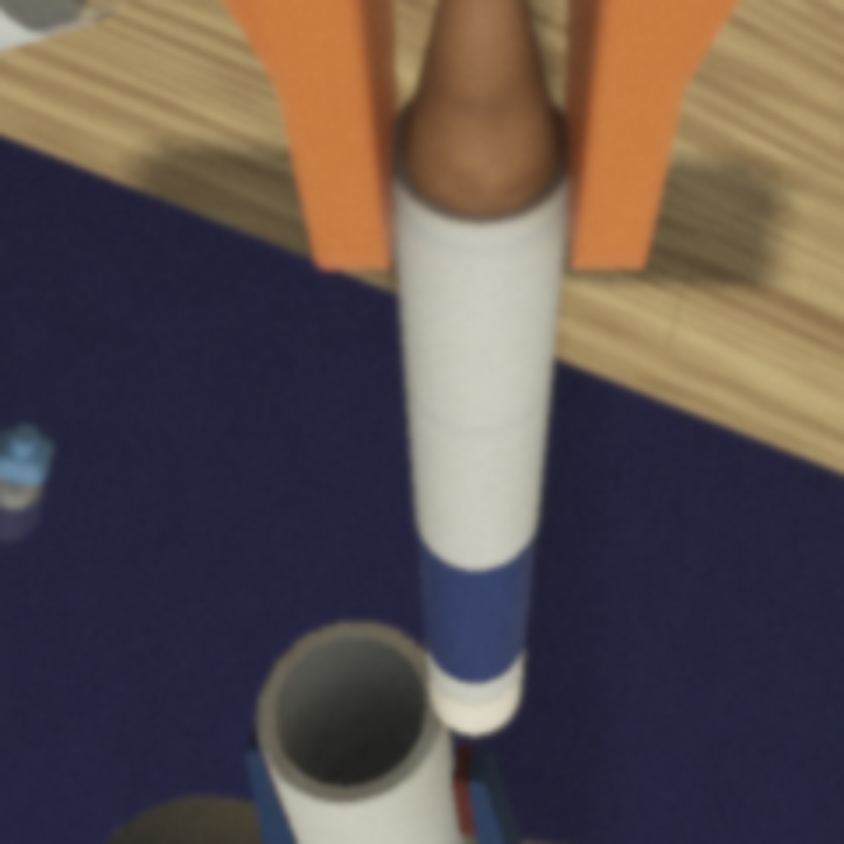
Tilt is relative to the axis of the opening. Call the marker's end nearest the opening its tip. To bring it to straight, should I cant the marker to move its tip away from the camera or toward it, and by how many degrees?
Tip toward the camera, 9°
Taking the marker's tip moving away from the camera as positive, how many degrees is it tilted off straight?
9°
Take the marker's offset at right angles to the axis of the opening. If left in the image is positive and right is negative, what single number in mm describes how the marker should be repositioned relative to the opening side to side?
+16 mm
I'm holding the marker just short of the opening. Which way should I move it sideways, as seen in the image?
Left.
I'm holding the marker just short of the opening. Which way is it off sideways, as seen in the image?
Right.
